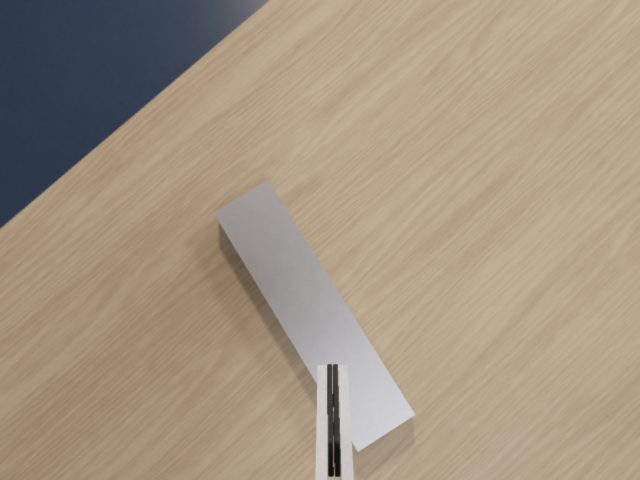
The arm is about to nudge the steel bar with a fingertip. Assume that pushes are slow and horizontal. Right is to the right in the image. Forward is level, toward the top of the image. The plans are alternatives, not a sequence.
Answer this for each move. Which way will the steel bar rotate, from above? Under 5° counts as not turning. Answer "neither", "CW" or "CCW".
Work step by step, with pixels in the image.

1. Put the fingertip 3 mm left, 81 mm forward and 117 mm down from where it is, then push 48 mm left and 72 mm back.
Center of mass: (311, 310)
Path: (326, 209) to (249, 324)
Looking along the push, its line passes 27 mm right of the center of mass.
Pushing on the right turns it counterclockwise.
Answer: CCW

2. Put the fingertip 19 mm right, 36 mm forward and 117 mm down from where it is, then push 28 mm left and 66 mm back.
Center of mass: (311, 310)
Path: (361, 280) to (317, 389)
Looking along the push, its line passes 22 mm left of the center of mass.
Pushing on the left turns it clockwise.
Answer: CW

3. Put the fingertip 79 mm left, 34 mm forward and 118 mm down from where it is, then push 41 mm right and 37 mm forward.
Center of mass: (311, 310)
Path: (205, 284) to (270, 225)
Looking along the push, its line passes 57 mm left of the center of mass.
Pushing on the left turns it clockwise.
Answer: CW

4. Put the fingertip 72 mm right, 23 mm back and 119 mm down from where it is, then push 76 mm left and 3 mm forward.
Center of mass: (311, 310)
Path: (448, 378) to (324, 373)
Looking along the push, its line passes 38 mm left of the center of mass.
Pushing on the left turns it clockwise.
Answer: CW

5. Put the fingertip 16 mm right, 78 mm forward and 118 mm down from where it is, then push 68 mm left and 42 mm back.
Center of mass: (311, 310)
Path: (356, 213) to (249, 280)
Looking along the push, its line passes 37 mm right of the center of mass.
Pushing on the right turns it counterclockwise.
Answer: CCW
